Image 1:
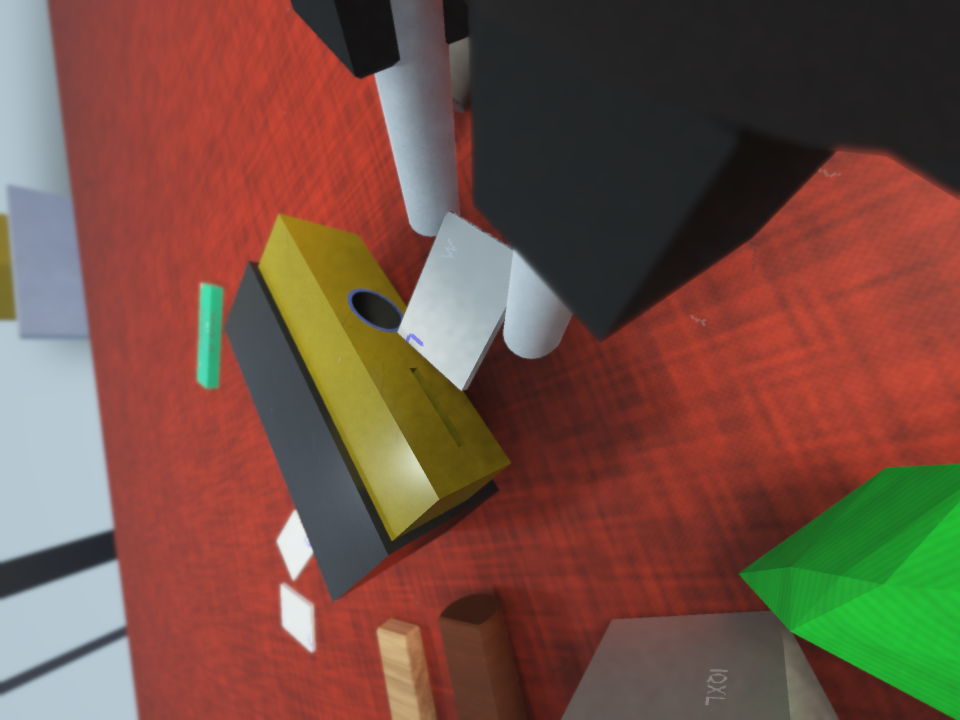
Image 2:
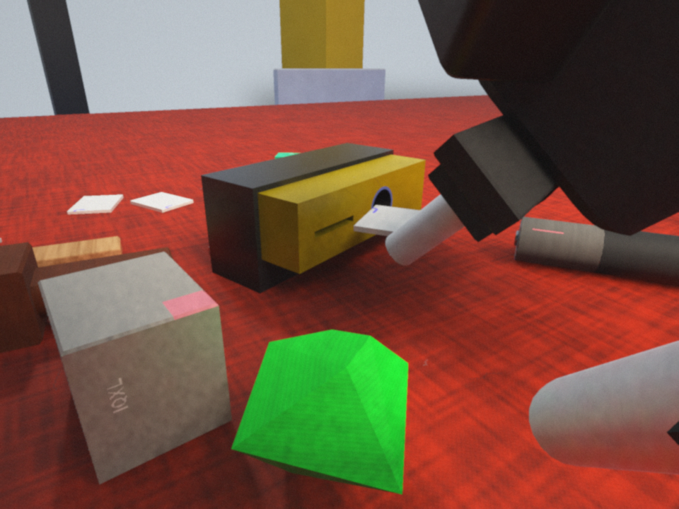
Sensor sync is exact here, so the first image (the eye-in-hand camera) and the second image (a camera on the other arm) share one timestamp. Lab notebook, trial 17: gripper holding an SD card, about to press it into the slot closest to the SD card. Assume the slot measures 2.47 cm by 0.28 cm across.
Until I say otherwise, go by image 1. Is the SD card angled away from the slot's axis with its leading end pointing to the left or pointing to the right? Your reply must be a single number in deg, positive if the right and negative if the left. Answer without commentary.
12
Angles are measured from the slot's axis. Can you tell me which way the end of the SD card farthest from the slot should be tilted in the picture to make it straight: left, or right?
Right
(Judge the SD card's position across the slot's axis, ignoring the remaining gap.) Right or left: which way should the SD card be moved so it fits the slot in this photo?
right
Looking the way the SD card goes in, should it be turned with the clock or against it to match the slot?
With it
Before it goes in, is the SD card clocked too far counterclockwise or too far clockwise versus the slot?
counterclockwise
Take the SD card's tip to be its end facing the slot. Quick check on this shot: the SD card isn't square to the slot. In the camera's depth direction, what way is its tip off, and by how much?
Toward the camera, 6°
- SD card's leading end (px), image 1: [430, 360]
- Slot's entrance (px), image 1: [436, 405]
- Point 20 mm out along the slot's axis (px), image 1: [483, 352]
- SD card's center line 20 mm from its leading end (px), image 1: [464, 286]
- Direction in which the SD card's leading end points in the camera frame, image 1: [-0.43, 0.81, 0.39]
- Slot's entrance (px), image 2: [335, 226]
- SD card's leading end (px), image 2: [365, 217]
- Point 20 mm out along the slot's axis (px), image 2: [377, 238]
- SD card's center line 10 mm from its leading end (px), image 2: [389, 220]
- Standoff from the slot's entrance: 9.1 mm
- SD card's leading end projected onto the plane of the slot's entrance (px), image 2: [346, 212]
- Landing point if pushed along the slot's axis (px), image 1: [411, 383]
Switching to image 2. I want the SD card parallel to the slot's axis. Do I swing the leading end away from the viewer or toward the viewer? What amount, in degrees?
12° away
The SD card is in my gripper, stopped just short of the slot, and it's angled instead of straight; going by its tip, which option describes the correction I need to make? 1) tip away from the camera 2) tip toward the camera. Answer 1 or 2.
1
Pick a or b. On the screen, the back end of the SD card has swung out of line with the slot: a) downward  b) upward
b
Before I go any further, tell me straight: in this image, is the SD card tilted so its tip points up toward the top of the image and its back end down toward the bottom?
No
